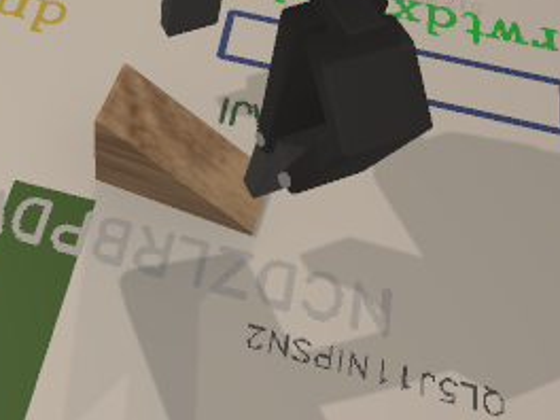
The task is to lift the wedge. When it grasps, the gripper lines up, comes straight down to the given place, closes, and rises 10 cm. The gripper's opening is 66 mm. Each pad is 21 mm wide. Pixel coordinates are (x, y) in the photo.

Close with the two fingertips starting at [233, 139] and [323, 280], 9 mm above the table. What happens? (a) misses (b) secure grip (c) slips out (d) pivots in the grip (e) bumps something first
e
